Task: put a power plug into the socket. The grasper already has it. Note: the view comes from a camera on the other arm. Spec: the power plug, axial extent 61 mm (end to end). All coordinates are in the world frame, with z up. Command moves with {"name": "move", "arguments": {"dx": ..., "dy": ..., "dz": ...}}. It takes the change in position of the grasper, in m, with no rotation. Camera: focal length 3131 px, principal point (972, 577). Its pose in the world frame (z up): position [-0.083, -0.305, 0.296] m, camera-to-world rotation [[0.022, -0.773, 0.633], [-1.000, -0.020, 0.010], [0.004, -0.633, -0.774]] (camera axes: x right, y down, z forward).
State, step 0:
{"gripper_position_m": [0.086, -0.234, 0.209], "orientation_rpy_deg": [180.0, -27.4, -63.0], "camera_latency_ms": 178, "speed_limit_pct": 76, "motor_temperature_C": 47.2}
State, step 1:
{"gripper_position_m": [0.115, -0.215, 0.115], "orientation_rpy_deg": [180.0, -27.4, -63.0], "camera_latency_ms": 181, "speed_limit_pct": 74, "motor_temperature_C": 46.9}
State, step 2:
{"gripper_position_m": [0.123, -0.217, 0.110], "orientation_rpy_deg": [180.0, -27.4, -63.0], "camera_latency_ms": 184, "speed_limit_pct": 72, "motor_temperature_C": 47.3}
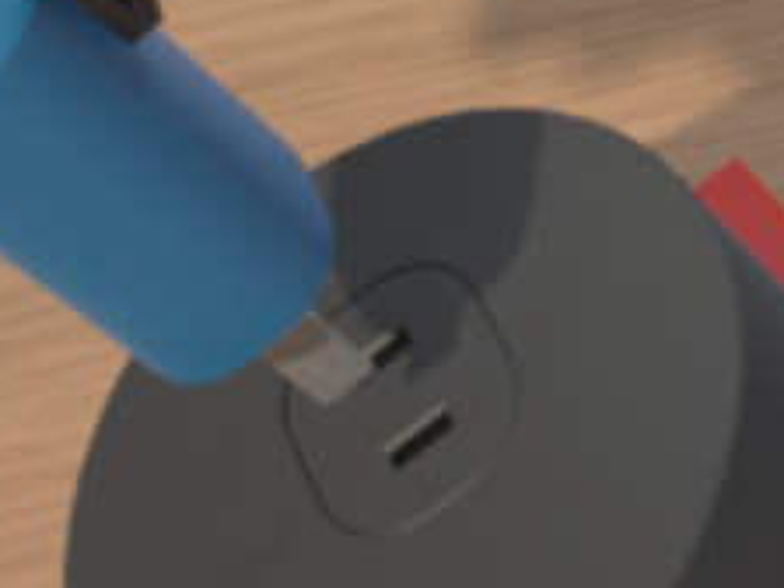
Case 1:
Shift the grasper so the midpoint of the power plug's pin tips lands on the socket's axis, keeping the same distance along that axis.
{"name": "move", "arguments": {"dx": 0.000, "dy": 0.000, "dz": 0.000}}

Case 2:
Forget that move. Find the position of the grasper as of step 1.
[0.115, -0.215, 0.115]
